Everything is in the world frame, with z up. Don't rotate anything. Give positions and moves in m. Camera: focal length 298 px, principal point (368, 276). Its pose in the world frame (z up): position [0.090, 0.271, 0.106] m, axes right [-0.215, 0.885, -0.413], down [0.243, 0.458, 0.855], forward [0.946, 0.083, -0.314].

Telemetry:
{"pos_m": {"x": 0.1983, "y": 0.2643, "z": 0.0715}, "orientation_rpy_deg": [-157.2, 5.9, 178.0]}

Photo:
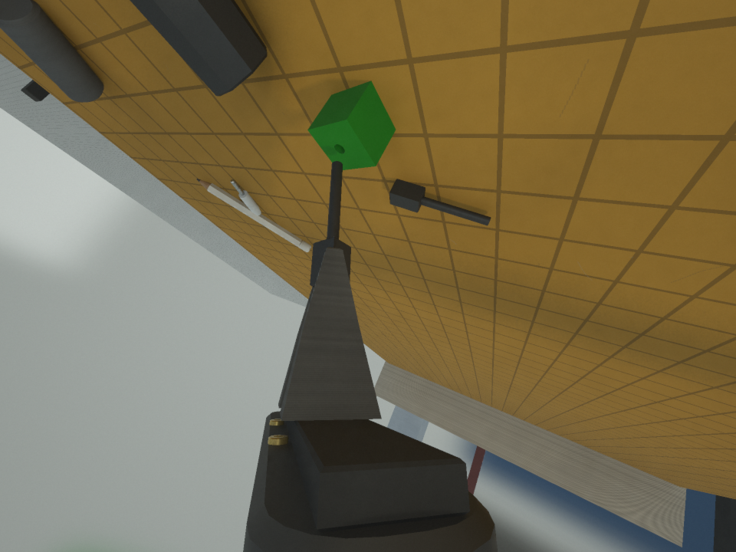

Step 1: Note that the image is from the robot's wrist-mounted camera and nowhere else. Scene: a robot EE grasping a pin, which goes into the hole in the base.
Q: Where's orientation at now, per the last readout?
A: [-157.2, 5.9, 178.0]
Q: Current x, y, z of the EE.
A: {"x": 0.1983, "y": 0.2643, "z": 0.0715}
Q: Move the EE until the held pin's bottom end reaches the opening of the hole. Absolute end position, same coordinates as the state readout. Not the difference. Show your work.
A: Now at {"x": 0.1983, "y": 0.2643, "z": 0.0715}
Move by {"x": 0.0000, "y": -0.0026, "z": -0.0075}
x: 0.1983 + 0.0000 = 0.1983
y: 0.2643 - 0.0026 = 0.2617
z: 0.0715 - 0.0075 = 0.0640
=> {"x": 0.1983, "y": 0.2617, "z": 0.0640}
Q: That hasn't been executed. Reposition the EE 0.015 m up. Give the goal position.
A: {"x": 0.1983, "y": 0.2643, "z": 0.0865}
